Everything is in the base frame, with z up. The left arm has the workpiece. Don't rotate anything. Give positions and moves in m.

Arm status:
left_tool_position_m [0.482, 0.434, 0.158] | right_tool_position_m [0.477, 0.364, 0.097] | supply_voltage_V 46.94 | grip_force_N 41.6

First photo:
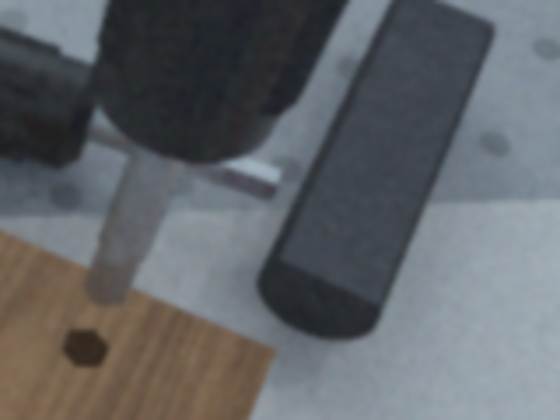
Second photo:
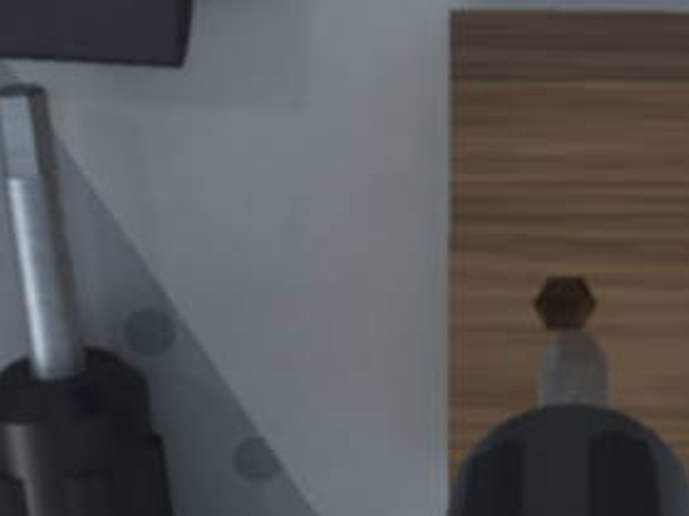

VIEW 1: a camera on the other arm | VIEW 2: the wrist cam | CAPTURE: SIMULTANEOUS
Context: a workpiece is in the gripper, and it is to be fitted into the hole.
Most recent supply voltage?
46.94 V

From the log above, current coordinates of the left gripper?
[0.482, 0.434, 0.158]

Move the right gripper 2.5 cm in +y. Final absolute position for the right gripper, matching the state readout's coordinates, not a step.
[0.477, 0.389, 0.097]
